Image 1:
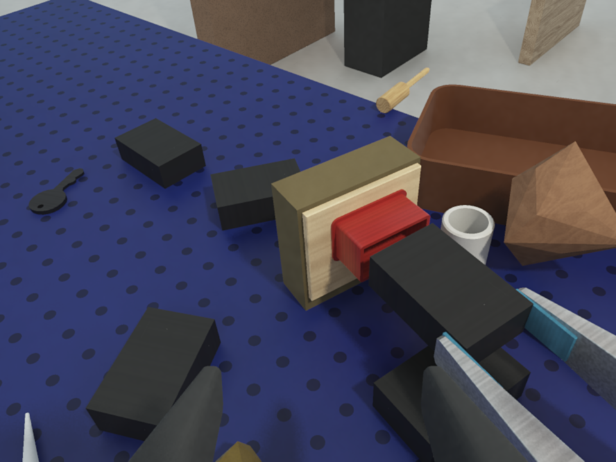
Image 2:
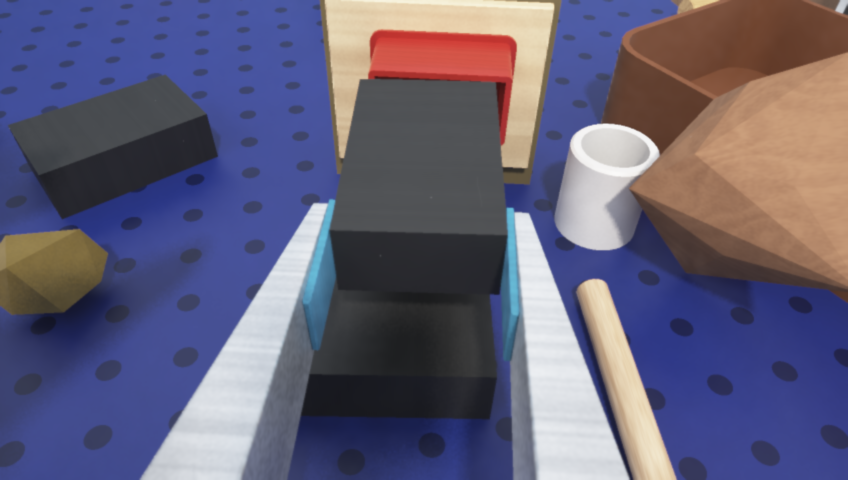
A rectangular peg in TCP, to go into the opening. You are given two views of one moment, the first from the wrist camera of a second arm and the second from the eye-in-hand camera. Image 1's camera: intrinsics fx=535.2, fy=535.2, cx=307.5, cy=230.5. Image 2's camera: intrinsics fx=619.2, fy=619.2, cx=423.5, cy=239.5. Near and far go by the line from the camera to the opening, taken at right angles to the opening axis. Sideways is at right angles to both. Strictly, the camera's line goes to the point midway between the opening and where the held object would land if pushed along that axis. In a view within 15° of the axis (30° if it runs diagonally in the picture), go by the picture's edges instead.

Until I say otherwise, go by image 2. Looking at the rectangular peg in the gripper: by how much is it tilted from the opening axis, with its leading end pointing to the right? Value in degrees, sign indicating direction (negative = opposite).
-2
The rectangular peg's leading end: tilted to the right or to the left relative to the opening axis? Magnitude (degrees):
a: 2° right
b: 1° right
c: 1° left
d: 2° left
d
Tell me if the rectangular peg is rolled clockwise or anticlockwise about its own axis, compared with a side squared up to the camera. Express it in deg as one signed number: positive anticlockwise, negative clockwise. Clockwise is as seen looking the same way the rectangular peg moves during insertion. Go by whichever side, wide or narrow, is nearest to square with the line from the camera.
+2
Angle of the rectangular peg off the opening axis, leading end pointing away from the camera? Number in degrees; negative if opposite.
-2
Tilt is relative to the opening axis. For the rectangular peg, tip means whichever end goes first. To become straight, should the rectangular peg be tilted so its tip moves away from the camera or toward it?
It should be tilted so its tip moves away from the camera.
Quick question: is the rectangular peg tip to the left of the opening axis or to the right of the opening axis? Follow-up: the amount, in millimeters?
left, 3.1 mm
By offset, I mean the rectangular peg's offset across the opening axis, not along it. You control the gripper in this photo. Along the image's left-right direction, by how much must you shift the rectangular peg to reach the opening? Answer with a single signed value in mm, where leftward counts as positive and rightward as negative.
-3.1 mm
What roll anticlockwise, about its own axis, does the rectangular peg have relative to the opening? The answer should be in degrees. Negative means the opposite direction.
+1
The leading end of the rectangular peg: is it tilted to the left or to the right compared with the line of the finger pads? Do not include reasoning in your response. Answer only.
left
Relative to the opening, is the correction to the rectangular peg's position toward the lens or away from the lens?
Away from the lens
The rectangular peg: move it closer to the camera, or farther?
Farther
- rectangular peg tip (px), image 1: [400, 253]
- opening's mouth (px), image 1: [395, 248]
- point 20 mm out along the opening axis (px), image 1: [424, 275]
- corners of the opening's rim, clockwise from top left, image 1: [363, 249], [427, 218], [423, 248], [363, 279]
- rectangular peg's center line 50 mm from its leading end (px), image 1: [486, 331]
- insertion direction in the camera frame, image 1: [-0.52, -0.55, 0.65]
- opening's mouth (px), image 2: [438, 109]
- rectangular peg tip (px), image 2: [427, 110]
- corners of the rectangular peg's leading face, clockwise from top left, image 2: [359, 78], [495, 81], [489, 139], [364, 136]
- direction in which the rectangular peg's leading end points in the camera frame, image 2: [0.04, -0.72, 0.70]
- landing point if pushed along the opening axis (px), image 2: [428, 96]
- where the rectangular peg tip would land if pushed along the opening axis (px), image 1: [390, 244]
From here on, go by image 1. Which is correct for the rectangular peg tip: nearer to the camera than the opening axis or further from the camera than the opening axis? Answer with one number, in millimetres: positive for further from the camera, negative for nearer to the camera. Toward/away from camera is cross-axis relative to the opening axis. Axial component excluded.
-4.9
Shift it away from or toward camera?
Away
